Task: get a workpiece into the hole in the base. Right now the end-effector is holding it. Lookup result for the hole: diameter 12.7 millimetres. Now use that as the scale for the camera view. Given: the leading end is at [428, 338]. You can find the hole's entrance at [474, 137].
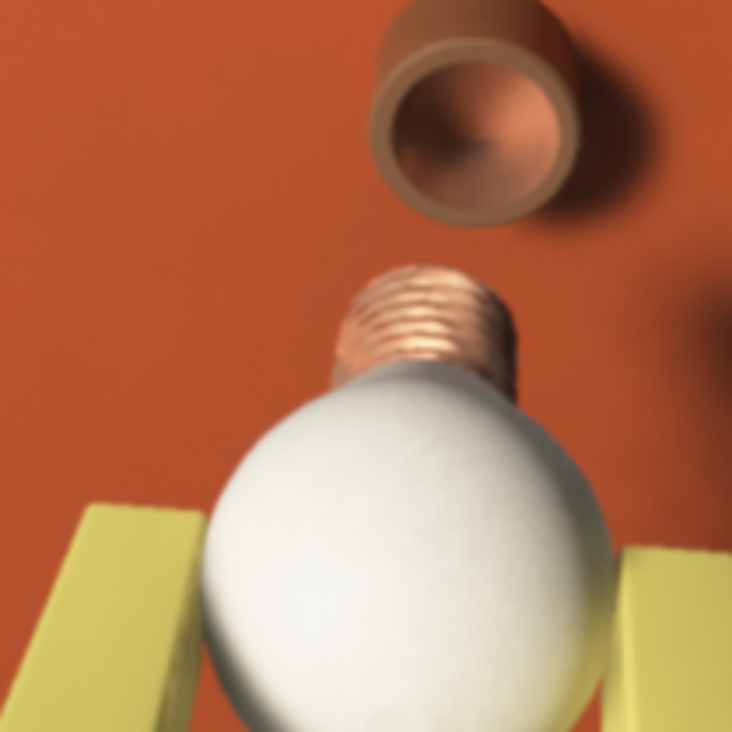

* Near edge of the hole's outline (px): [479, 61]
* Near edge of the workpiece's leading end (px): [433, 262]
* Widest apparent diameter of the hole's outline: 168 px
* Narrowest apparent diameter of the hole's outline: 149 px
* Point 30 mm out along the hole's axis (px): [462, 351]
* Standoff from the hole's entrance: 25.3 mm
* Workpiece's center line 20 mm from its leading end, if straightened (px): [414, 521]
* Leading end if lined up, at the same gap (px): [464, 312]
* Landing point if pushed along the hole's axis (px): [442, 160]

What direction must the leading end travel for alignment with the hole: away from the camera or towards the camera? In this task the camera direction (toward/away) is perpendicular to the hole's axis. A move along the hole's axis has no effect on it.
Towards

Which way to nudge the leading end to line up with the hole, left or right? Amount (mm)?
2.3 mm right

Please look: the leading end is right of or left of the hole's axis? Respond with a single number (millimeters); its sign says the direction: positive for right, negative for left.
-2.3
